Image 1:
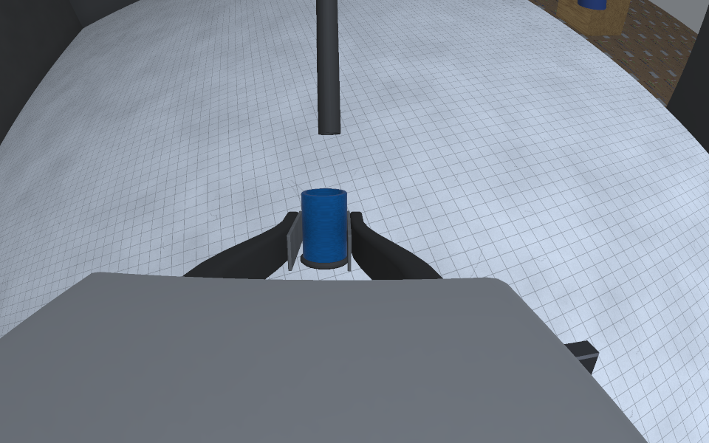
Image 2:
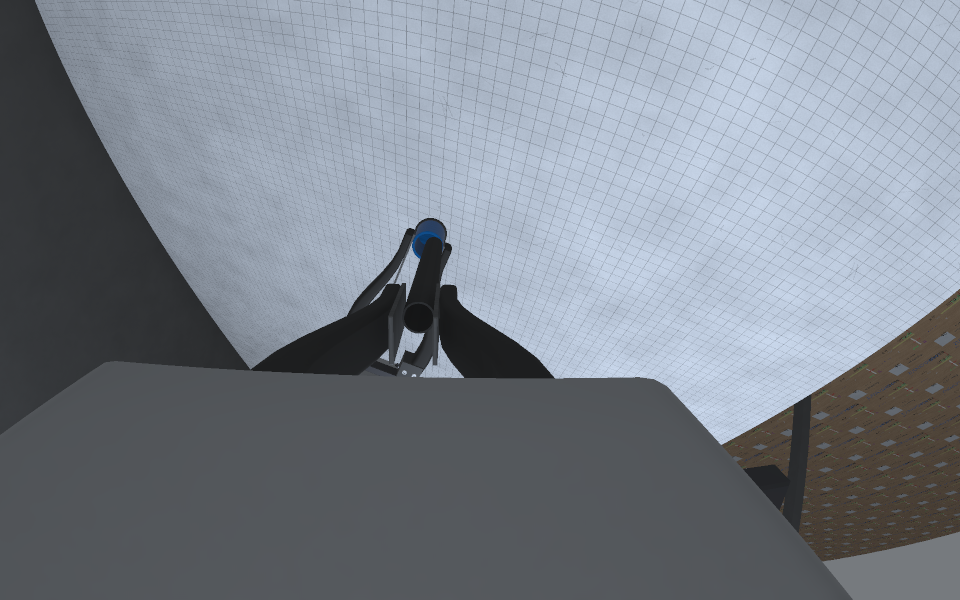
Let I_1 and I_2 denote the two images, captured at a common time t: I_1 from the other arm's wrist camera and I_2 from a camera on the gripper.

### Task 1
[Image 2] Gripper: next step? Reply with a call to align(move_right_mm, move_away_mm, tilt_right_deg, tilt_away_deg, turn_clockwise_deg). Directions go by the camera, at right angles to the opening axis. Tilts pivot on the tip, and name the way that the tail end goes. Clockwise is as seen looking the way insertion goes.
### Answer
align(-4.0, 9.8, 0, 8, 0)
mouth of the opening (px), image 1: (324, 192)
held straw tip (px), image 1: (329, 133)
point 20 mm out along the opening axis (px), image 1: (323, 149)
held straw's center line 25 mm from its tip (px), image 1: (328, 83)
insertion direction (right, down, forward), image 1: [0.00, 0.96, 0.27]
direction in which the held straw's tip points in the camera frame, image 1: [0.03, 0.99, 0.14]
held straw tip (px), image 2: (433, 245)
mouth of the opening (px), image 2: (427, 246)
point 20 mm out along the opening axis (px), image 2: (425, 255)
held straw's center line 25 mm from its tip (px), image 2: (432, 252)
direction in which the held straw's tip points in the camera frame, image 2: [-0.03, -0.27, 0.96]
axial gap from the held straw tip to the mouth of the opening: 26.7 mm
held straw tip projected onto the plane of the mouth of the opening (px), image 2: (436, 234)
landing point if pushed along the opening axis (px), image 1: (329, 188)

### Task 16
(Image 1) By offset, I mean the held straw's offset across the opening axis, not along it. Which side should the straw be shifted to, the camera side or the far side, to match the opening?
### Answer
The camera side, 10.2 mm.

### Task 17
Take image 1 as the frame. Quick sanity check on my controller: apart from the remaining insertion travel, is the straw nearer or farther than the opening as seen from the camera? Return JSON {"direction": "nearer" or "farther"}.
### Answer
{"direction": "farther"}
